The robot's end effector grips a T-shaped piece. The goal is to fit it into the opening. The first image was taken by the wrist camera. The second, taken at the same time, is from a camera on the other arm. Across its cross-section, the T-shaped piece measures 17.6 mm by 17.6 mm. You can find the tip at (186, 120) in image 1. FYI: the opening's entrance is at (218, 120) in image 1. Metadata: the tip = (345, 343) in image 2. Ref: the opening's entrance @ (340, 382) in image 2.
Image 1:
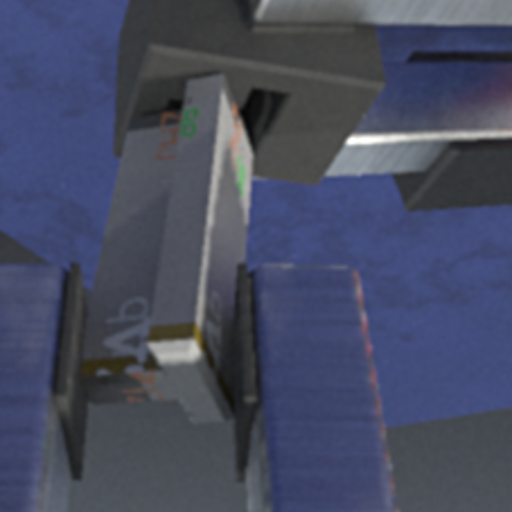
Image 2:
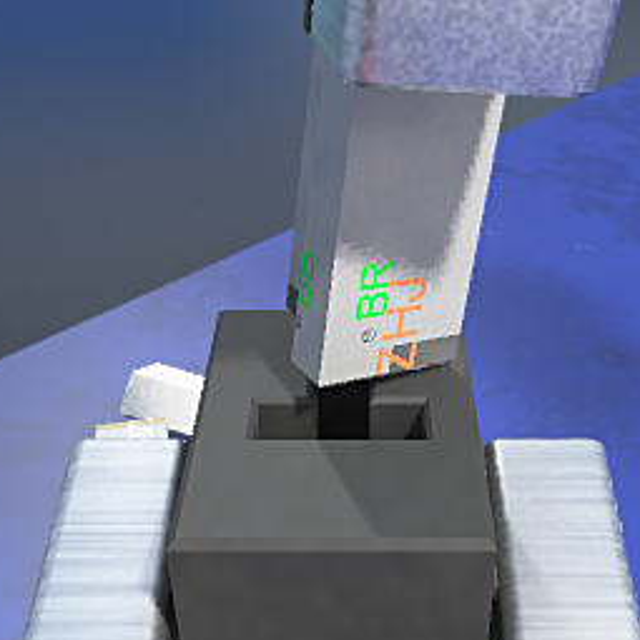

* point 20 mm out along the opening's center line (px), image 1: (222, 224)
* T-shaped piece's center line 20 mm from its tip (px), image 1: (172, 212)
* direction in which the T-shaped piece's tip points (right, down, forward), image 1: [0.12, -0.68, 0.72]
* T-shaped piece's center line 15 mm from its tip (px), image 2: (362, 218)
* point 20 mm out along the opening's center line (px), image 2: (338, 221)
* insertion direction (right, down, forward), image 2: [0.00, 0.83, 0.55]
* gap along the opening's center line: 1 mm
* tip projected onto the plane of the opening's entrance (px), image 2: (345, 352)
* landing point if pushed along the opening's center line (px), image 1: (186, 113)

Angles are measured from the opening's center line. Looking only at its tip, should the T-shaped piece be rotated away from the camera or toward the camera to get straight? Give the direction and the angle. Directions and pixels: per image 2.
Away from the camera, 8°

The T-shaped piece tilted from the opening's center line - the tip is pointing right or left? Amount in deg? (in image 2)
8° left

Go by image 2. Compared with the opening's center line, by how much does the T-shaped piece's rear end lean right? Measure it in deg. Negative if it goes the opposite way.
+8

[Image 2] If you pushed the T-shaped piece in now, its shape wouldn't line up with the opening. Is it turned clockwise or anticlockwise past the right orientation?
It's turned anticlockwise past it.

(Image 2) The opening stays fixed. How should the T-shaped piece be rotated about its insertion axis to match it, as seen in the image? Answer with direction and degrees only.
clockwise 32 degrees

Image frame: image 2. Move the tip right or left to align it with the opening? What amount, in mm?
1 mm left

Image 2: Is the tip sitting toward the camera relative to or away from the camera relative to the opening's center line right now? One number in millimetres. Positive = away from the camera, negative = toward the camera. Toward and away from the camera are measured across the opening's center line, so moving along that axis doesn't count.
+6

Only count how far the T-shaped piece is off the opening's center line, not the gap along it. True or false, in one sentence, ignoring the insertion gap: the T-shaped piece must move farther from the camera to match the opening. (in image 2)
False, it must not move farther from the camera.
